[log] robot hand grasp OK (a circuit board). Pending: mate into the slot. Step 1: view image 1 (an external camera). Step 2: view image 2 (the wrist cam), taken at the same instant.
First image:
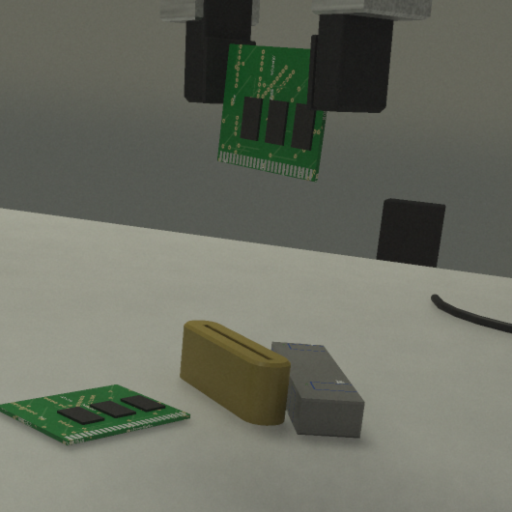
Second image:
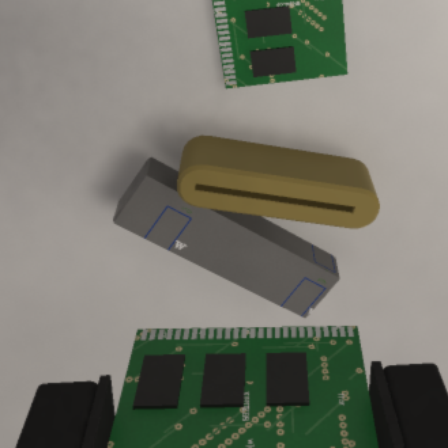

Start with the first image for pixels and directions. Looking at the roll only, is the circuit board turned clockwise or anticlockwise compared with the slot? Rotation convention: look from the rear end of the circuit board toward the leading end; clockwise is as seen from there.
Anticlockwise
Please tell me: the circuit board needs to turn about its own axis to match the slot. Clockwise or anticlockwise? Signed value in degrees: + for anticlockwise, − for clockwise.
-11
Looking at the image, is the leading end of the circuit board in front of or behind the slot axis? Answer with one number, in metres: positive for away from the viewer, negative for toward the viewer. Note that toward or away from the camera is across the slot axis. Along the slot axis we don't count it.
-0.0092
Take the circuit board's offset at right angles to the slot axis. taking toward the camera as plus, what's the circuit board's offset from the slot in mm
+9.2 mm
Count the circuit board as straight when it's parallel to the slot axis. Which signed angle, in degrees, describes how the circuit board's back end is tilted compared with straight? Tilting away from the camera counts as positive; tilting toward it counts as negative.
-2°
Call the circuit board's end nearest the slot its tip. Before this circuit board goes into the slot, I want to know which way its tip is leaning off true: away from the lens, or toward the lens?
Away from the lens
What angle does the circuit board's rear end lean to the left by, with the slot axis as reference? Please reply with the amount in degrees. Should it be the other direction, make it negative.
-1
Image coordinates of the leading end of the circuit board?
(264, 170)
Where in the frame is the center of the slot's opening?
(236, 340)
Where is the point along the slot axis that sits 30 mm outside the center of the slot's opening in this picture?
(243, 264)
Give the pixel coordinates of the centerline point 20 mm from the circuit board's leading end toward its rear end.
(271, 113)
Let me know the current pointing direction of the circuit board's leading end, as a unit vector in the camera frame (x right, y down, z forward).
[-0.11, 0.95, 0.29]
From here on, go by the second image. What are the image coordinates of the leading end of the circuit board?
(248, 329)
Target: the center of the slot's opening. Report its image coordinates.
(276, 198)
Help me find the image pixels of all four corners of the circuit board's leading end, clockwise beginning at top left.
(140, 328), (354, 325), (354, 330), (141, 333)
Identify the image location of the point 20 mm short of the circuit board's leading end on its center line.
(246, 392)
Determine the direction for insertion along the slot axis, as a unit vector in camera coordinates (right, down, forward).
[-0.09, -0.42, 0.90]
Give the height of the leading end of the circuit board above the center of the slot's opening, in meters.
0.0658
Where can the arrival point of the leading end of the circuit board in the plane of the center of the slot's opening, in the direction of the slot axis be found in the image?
(247, 192)
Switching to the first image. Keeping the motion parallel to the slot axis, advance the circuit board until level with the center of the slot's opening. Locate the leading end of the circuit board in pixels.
(246, 347)
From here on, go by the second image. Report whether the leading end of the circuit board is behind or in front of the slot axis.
In front
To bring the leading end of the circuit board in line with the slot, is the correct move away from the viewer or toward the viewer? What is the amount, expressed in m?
0.0032 m away
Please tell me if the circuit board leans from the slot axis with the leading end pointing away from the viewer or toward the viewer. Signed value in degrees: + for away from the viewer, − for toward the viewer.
0
